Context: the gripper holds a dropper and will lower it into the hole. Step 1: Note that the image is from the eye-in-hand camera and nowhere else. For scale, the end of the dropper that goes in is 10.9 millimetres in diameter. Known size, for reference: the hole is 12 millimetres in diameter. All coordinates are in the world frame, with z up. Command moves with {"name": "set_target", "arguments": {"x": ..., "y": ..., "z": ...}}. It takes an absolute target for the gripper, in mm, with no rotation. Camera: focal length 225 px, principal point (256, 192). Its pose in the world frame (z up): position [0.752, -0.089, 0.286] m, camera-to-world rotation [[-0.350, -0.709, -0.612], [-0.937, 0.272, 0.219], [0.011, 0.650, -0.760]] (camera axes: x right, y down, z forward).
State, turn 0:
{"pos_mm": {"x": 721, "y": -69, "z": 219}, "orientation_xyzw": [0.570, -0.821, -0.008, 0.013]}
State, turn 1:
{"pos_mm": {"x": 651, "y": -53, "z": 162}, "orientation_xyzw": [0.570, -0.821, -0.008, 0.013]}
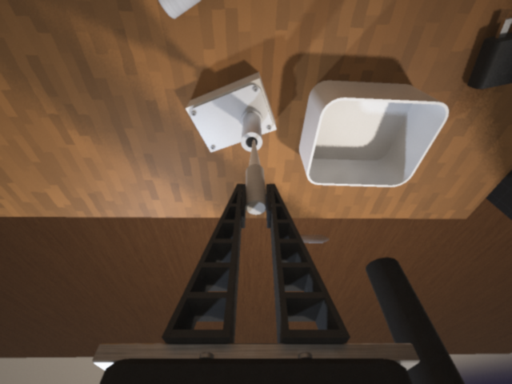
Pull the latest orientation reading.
[0.570, -0.821, -0.008, 0.013]
